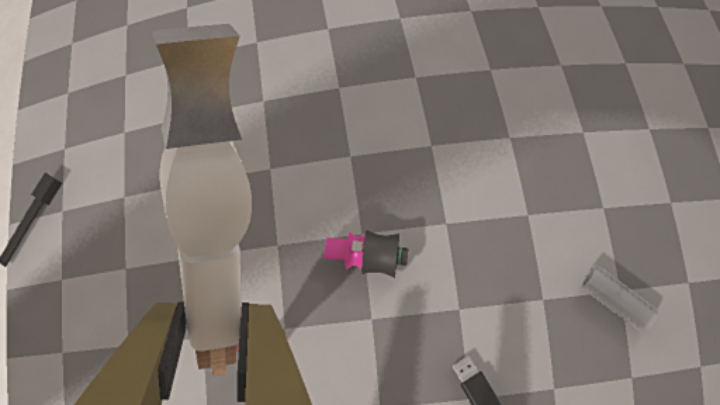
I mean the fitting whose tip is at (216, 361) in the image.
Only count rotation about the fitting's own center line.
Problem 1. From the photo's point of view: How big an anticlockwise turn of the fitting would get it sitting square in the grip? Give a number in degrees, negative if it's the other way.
-13.7
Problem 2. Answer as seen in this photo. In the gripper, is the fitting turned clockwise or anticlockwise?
anticlockwise
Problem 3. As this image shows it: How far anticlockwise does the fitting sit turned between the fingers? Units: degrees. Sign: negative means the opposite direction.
+13.7
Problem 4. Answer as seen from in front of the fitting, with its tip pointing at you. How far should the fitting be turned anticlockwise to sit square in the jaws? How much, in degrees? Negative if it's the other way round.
+13.7
